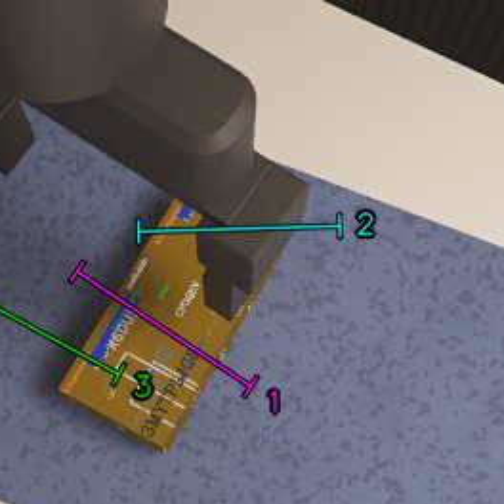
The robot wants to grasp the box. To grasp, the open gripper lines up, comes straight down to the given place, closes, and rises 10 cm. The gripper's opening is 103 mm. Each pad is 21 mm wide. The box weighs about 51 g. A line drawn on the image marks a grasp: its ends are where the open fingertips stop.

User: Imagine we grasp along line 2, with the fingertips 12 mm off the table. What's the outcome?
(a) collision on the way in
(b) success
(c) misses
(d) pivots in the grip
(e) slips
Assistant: e
